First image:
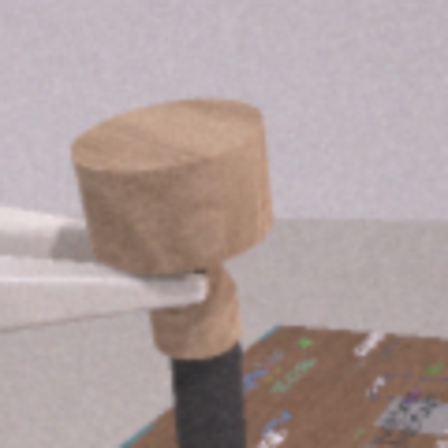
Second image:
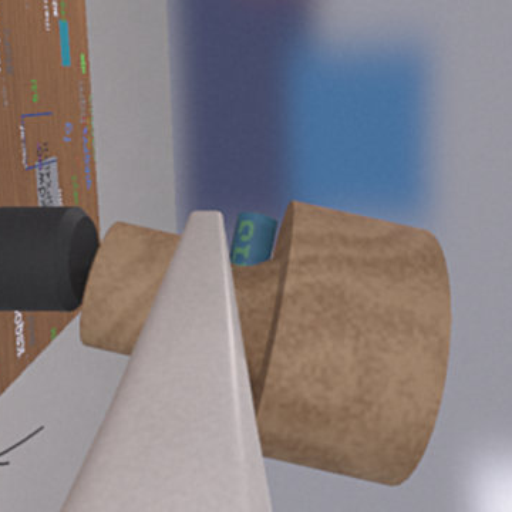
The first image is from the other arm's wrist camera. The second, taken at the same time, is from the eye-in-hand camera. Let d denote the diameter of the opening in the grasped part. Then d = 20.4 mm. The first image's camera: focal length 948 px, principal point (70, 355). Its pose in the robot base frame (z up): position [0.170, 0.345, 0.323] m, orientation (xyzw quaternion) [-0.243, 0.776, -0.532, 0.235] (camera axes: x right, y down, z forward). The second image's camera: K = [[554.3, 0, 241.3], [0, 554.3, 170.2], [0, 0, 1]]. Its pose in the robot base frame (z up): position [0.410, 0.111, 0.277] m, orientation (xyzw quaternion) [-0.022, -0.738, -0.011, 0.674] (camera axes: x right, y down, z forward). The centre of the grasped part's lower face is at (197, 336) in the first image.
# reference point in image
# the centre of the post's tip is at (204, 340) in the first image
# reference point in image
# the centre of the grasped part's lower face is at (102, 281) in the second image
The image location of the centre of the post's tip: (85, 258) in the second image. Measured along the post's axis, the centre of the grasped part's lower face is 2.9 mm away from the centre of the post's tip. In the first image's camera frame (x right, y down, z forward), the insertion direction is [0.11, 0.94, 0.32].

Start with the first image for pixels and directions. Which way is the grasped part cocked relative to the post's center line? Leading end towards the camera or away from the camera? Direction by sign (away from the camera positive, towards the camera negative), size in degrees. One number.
13
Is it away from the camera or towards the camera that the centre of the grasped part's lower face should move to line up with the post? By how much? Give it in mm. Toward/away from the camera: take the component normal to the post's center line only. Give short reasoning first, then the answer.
The first image: leading end at (197, 336), post at (204, 340)
The second image: leading end at (102, 281), post at (85, 258)
Let g be the gap along the axis, d the offset away from the first image's camera, and s the offset to the right in the first image
s ≈ -1.9 mm
In the first image it looks 1.3 mm out along the axis: 0.95 g + 0.32 d = 1.3
In the second image it looks 4.6 mm across the axis (down is positive): -0.71 d - 0.7 s = 4.6
Solving: g = 2.9 mm, d = -4.6 mm
So: Away, 4.6 mm
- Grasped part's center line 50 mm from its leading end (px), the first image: (170, 166)
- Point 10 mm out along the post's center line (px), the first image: (202, 306)
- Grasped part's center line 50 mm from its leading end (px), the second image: (354, 338)
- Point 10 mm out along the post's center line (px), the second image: (136, 258)
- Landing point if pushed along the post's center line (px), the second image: (87, 281)
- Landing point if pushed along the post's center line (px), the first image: (198, 346)
